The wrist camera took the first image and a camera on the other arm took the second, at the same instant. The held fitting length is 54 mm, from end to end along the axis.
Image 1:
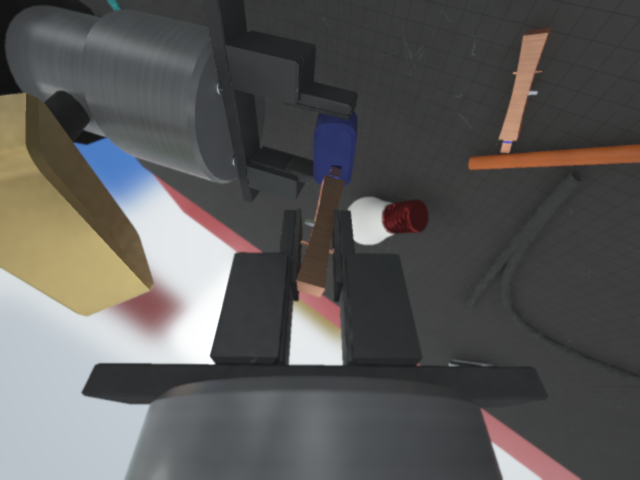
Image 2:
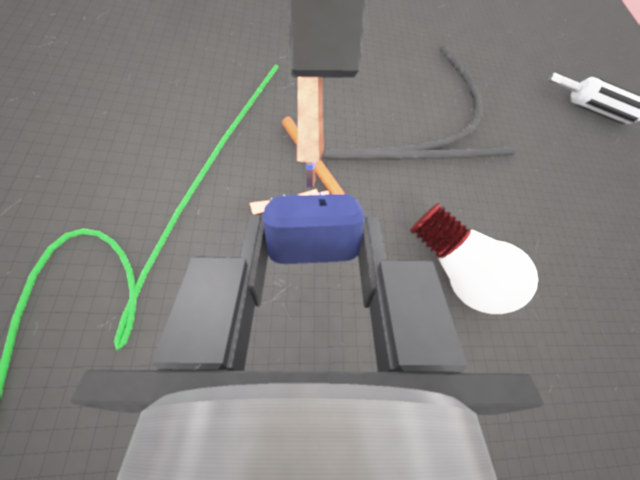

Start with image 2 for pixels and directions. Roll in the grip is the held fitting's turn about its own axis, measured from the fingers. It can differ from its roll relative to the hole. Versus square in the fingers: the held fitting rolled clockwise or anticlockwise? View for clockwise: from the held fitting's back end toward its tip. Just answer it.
Clockwise
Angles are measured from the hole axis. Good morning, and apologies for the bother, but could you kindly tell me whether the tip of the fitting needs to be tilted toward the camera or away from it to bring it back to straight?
Toward
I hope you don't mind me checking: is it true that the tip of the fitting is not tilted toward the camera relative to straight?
Yes
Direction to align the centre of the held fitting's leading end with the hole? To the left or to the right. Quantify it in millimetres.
Right, 3.6 mm
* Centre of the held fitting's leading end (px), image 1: [336, 169]
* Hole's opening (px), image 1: [336, 168]
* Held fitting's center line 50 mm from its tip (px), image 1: [311, 275]
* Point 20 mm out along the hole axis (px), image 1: [333, 199]
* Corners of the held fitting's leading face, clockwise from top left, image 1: [332, 166], [341, 169], [340, 173], [330, 169]
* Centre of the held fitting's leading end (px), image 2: [311, 184]
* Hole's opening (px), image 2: [322, 202]
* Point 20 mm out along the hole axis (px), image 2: [324, 134]
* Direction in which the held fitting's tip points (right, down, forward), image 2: [-0.01, 0.73, 0.68]
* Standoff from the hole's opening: 6.1 mm
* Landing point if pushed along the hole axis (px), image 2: [311, 202]
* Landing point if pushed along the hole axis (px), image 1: [337, 160]
